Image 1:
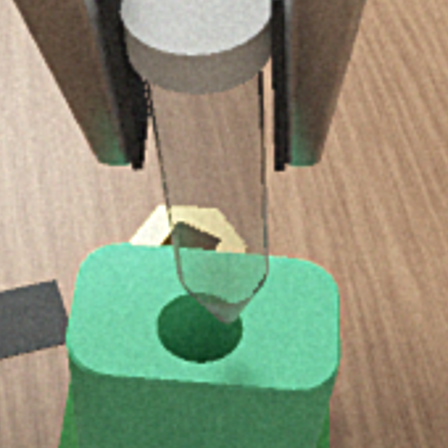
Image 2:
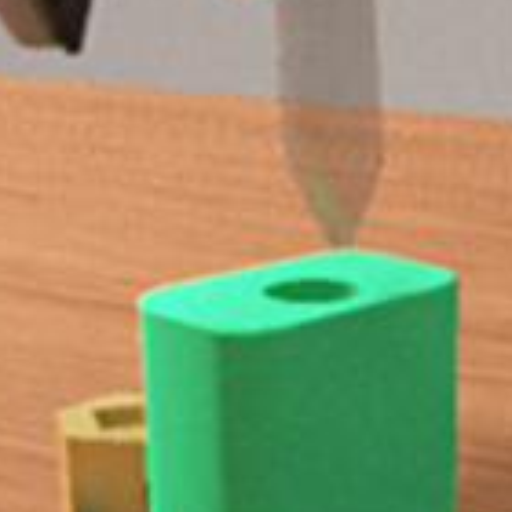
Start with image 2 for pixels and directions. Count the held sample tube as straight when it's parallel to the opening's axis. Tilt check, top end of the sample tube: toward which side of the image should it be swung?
Right

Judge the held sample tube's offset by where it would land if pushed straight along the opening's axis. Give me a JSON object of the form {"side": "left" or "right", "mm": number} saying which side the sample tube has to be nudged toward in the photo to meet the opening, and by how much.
{"side": "left", "mm": 5.3}

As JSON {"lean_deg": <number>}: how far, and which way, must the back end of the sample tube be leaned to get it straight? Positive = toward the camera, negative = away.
{"lean_deg": -6}

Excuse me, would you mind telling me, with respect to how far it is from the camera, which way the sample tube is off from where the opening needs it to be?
Too far from the camera
